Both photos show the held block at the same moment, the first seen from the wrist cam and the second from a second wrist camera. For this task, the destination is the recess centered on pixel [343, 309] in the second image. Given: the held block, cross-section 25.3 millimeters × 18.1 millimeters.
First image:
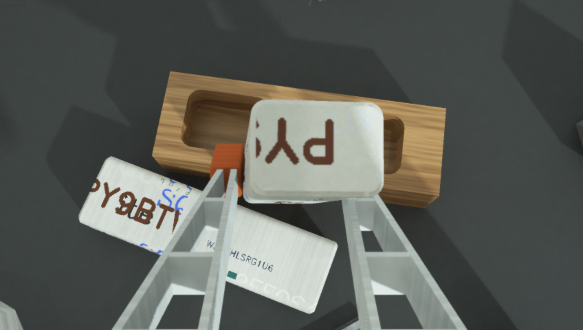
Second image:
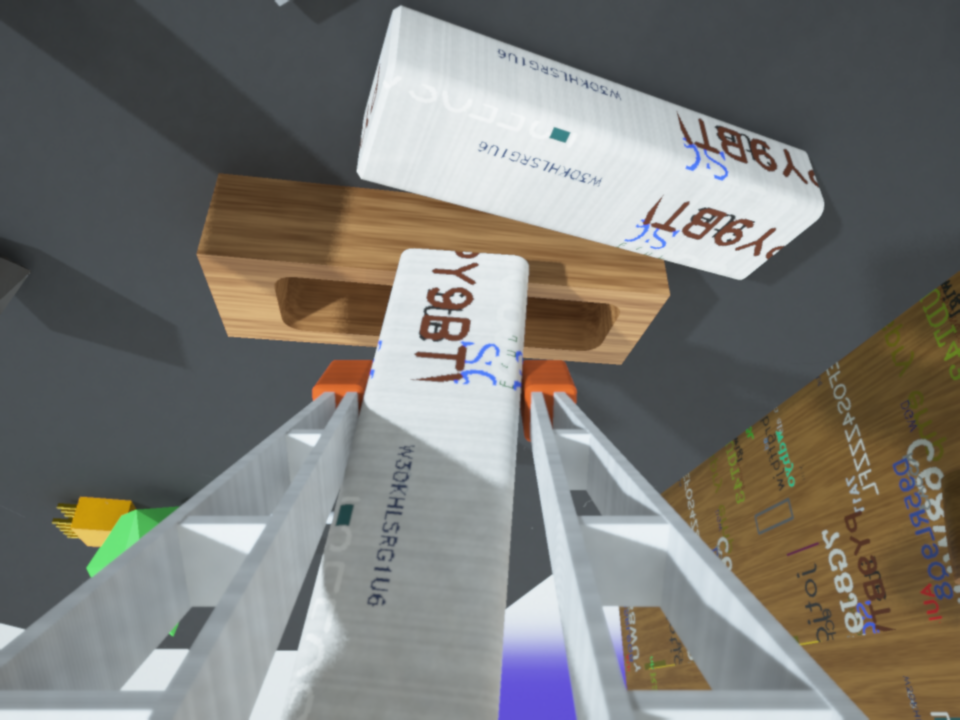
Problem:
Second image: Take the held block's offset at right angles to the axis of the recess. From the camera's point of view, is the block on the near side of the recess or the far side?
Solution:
The near side.

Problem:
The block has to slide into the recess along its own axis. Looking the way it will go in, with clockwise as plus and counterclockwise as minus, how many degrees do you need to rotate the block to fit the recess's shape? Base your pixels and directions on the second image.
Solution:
+8°

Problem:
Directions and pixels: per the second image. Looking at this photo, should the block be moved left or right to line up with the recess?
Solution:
It should be moved left.

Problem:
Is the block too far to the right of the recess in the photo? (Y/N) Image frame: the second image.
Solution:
Y

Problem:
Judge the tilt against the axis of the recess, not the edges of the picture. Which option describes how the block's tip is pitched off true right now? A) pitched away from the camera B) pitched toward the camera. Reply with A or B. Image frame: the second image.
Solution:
A

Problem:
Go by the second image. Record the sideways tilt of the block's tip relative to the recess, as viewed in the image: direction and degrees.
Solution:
Right, 7°
